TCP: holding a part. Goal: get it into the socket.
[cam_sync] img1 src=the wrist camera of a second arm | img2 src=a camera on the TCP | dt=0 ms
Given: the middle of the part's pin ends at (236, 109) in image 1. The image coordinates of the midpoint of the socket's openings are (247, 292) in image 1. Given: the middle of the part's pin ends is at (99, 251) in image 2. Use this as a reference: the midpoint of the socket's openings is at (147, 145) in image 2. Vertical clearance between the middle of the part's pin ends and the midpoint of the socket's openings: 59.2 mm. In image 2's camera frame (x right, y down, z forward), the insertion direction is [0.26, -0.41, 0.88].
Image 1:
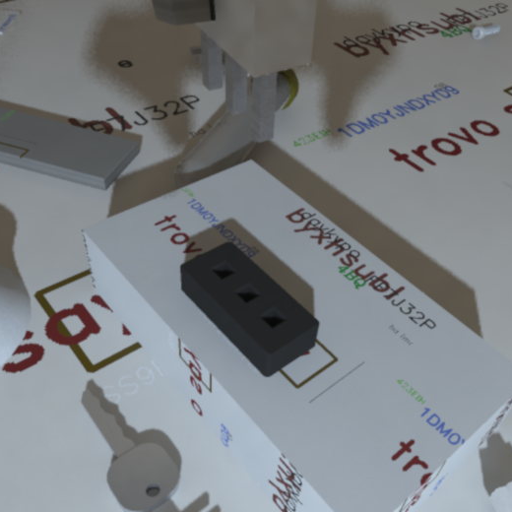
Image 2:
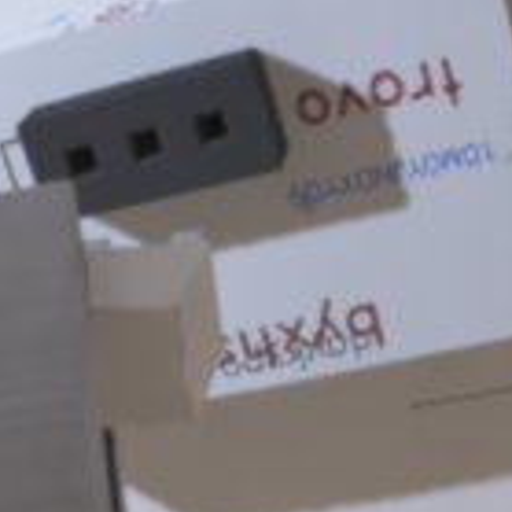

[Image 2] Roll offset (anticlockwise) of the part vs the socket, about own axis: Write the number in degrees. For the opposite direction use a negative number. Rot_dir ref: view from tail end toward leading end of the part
-9

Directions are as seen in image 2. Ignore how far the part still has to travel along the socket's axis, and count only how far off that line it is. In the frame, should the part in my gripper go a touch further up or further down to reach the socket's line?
down

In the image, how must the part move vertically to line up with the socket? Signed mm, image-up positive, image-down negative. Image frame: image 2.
-4 mm

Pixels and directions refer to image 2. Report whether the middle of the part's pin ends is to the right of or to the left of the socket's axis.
right

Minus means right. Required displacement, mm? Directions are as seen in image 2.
5 mm

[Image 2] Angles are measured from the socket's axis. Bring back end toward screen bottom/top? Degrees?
Toward screen bottom, 2°

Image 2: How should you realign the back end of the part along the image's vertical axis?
Tilt it down
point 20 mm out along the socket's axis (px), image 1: (250, 244)
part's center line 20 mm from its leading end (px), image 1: (236, 25)
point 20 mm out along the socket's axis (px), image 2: (123, 181)
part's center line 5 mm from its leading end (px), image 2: (89, 264)
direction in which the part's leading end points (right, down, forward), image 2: [0.27, -0.38, 0.89]
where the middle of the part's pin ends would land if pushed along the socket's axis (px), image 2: (176, 127)
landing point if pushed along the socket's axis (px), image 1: (230, 283)
